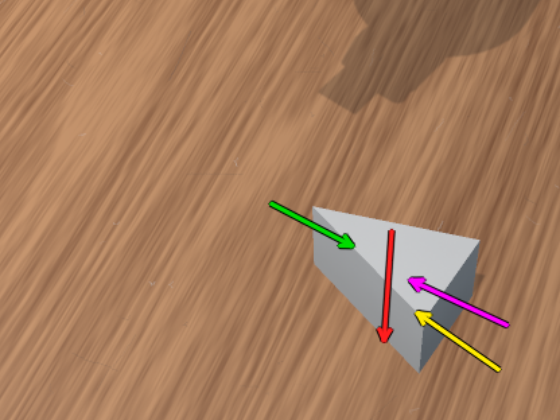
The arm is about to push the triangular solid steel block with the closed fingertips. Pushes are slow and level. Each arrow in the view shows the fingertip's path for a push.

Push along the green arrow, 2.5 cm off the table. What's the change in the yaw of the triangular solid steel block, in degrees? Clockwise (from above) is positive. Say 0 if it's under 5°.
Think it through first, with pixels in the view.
The push goes from (271, 203) to (351, 245).
In the view, it goes mostly right.
The center of mass is at (402, 283). Projected to the push's height, it's at (403, 274).
The push's line passes through the center of mass.
Pushing right, through the center of mass, slides it with almost no turn.
Answer: 0
